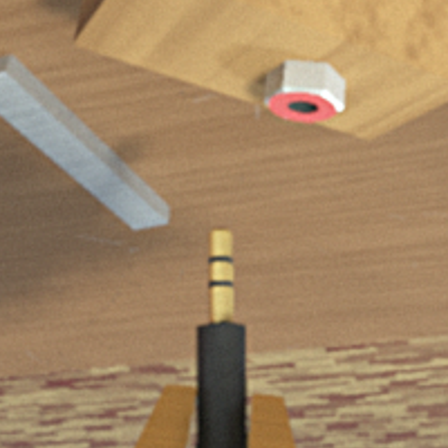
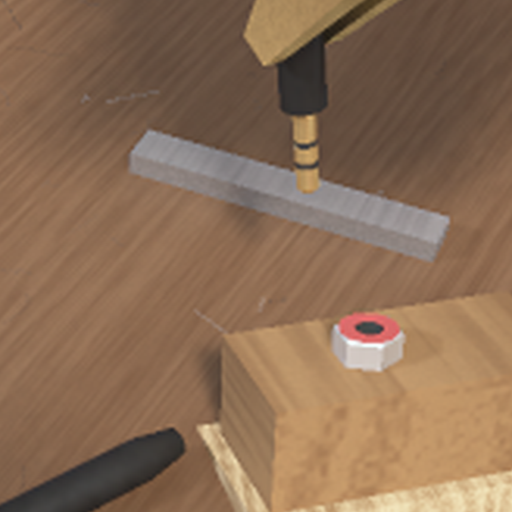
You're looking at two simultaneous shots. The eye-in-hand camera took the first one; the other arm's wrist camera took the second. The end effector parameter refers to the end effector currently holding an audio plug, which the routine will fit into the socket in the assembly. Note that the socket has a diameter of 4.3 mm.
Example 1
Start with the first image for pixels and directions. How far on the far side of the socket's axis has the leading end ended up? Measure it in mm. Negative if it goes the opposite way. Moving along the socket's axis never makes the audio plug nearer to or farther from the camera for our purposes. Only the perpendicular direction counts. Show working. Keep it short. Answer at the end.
The first image: leading end at [220, 230], socket at [303, 107]
The second image: leading end at [308, 189], socket at [369, 328]
Let g be the gap along the axis, d the offset away from the first image's camera, and s the offset to the right in the first image
s ≈ -9.6 mm
In the first image it looks 19.4 mm out along the axis: 0.91 g + 0.42 d + 0.02 s = 19.4
In the second image it looks -11.0 mm across the axis (right is positive): -0.78 d - 0.63 s = -11.0
Solving: g = 11.4 mm, d = 21.9 mm
So: 21.9
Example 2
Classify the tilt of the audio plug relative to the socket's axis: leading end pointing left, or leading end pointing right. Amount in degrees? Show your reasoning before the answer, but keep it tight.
Leading end at [220, 230]
20 mm back along its center line: [221, 370]
If it were straight, that would be at [202, 369]
The difference has a component of 19.0 px right
At about 7.21 px/mm, that's 19.0 / 7.21 = 2.6 mm
Its tail end leans asin(2.6 / 20) = 7° that way, so its leading end points left
So: 7° left
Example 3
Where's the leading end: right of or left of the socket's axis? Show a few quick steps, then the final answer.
Leading end at [220, 230], socket at [303, 107]
Gap along the axis ≈ 11.4 mm
Pushed straight in, it lands at [229, 159]
Its miss has a component of 67.2 px left
Scale that way ≈ 7.03 px/mm
Offset = 67.2 / 7.03 = 9.6 mm
So: left
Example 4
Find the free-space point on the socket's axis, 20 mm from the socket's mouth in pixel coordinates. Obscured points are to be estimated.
[289, 257]
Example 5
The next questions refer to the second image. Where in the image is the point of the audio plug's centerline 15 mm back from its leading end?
[303, 98]
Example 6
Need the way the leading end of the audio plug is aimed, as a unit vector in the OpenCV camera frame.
[0.10, 0.74, 0.66]
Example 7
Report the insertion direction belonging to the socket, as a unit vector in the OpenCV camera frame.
[-0.01, 0.80, 0.61]
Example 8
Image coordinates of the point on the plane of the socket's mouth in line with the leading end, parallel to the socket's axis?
[304, 257]
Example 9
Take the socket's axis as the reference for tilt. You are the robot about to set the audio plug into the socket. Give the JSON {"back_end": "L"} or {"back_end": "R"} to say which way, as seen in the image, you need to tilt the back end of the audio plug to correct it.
{"back_end": "R"}
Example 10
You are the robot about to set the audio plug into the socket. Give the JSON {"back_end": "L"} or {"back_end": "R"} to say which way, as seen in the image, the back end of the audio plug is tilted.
{"back_end": "L"}
